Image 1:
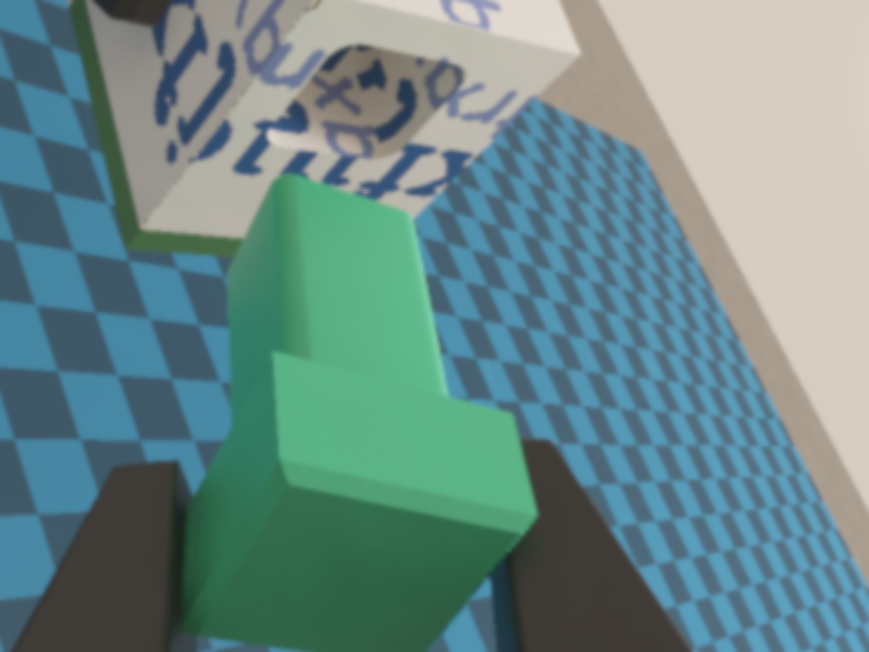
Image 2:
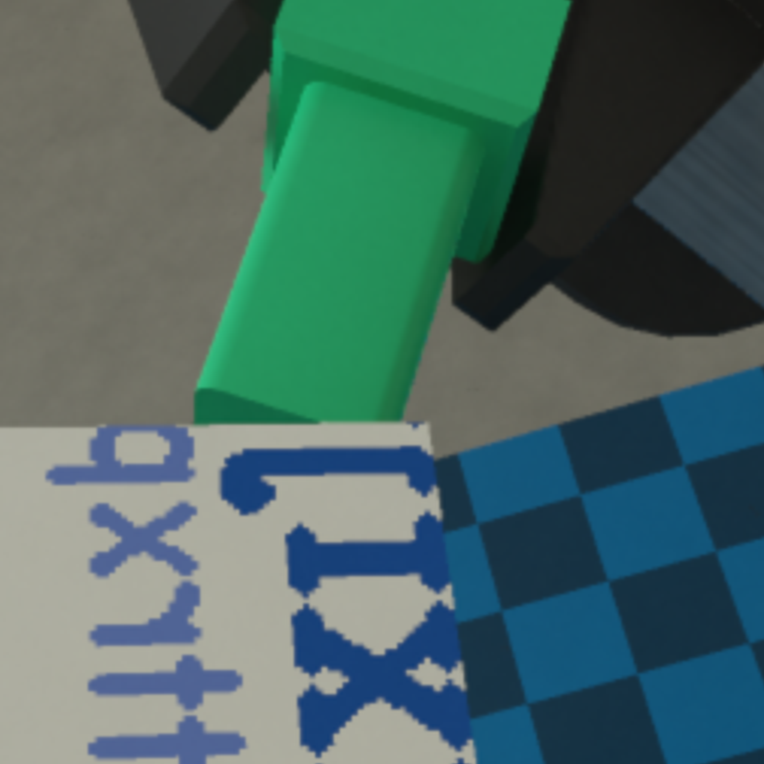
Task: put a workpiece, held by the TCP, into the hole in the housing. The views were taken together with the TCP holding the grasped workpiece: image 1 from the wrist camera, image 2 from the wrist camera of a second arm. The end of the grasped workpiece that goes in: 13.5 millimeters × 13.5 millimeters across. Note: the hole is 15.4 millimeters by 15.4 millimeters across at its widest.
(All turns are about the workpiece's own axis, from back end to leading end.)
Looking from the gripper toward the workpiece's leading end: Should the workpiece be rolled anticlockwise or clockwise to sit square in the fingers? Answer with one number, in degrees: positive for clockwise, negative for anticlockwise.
-26
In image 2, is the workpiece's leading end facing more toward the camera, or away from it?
toward
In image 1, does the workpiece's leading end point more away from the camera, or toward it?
away
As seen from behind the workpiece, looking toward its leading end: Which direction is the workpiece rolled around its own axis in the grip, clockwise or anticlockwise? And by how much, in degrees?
26 deg clockwise
